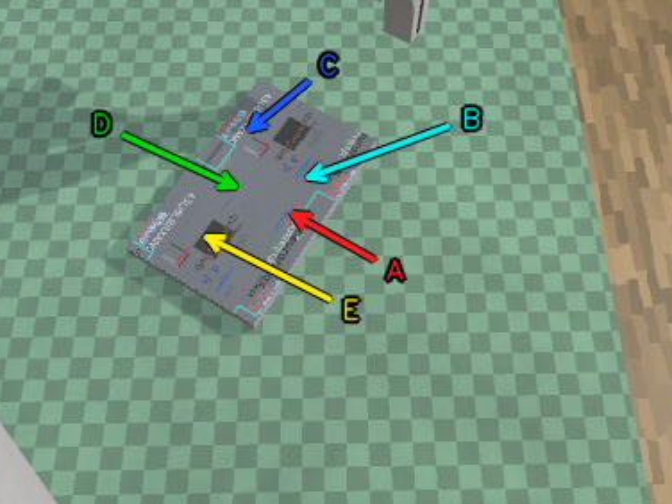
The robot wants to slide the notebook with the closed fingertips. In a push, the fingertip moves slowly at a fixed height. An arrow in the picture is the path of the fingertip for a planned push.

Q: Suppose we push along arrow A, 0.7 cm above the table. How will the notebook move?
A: It slides along with almost no turn.
